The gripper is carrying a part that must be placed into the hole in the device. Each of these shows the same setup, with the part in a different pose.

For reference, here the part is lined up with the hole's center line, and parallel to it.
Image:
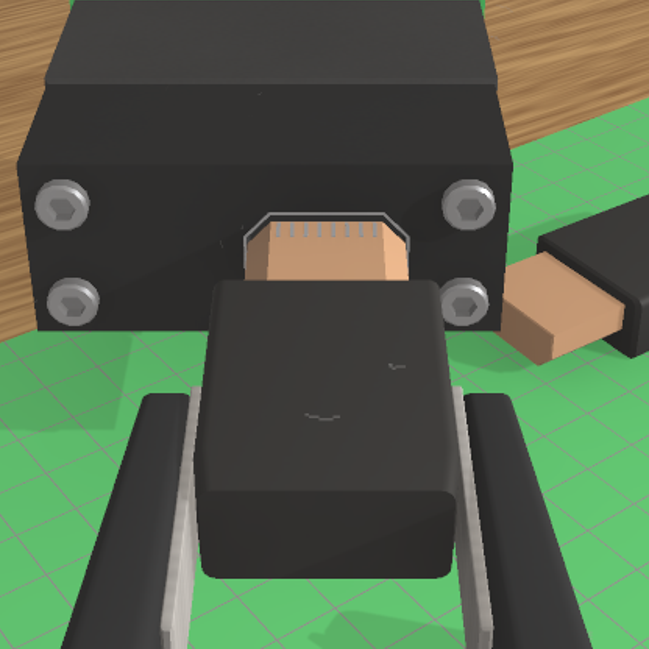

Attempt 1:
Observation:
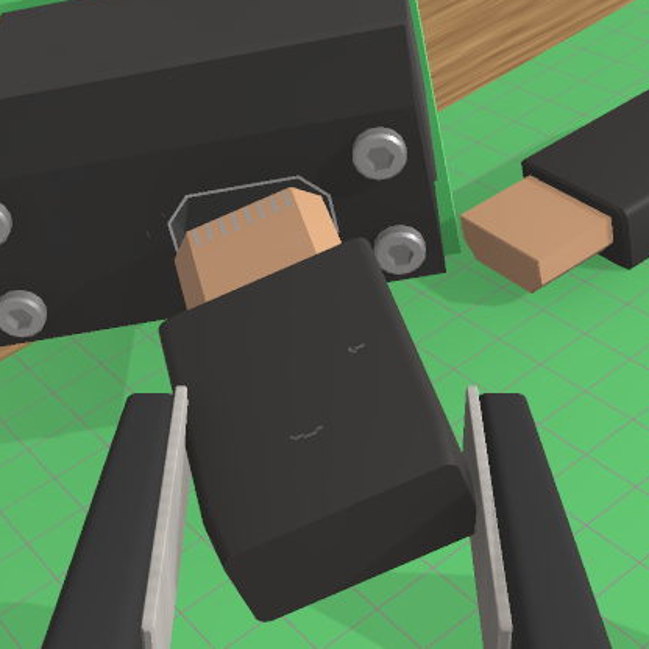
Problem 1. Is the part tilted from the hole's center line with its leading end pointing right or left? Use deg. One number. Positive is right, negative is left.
-14
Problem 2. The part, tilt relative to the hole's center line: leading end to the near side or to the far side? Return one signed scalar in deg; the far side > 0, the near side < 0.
-2
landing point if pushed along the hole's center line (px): (250, 216)

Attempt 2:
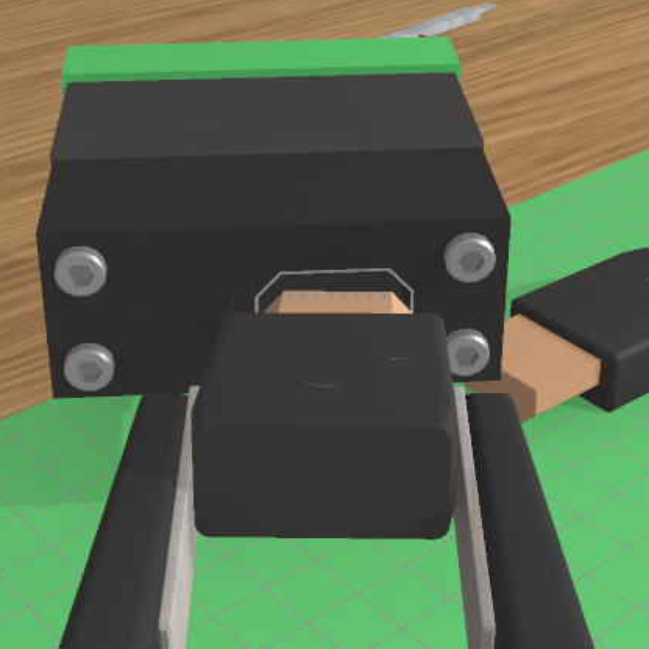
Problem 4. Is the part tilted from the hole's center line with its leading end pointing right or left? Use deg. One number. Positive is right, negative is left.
4
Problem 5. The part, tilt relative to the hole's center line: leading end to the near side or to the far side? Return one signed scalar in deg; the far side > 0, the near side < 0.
14
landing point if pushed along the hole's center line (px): (334, 301)

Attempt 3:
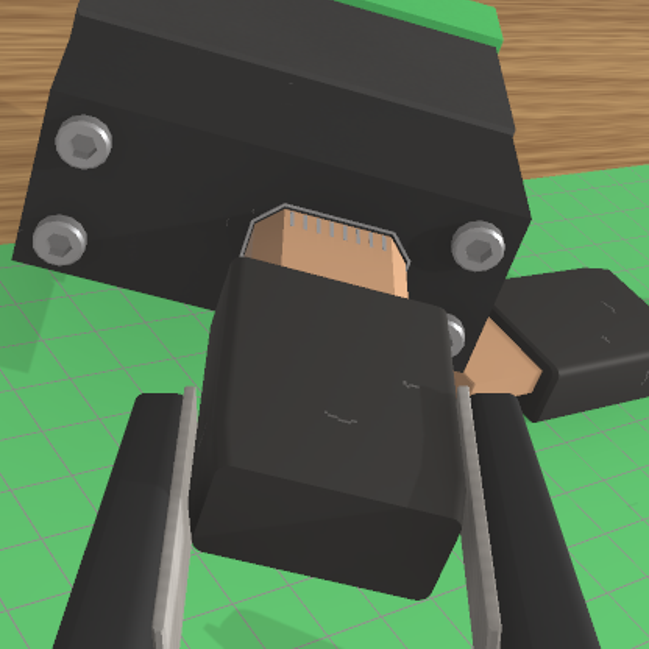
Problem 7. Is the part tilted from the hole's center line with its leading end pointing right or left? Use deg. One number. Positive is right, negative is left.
0
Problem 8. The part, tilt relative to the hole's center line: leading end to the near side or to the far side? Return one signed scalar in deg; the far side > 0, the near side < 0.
0
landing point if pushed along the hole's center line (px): (328, 247)

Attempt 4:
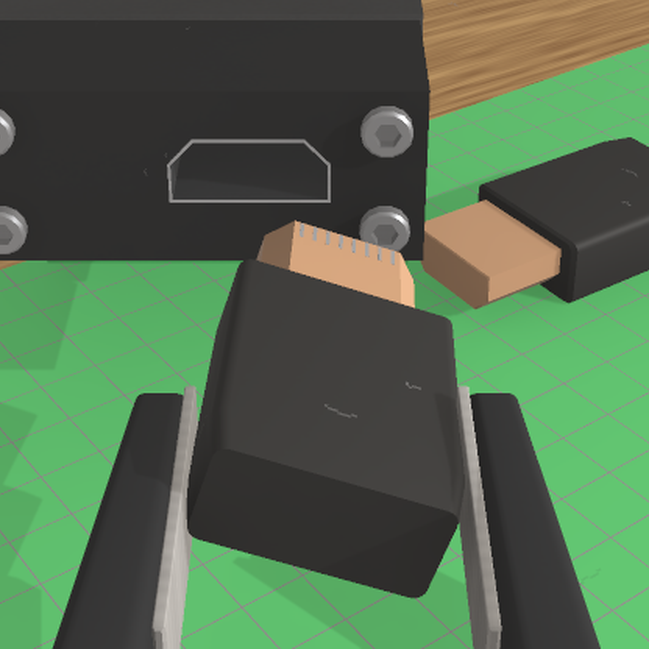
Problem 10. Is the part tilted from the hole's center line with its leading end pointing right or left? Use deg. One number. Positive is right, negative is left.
2
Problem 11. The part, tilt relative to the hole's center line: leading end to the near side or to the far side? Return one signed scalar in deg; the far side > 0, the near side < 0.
3
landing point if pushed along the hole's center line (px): (337, 227)
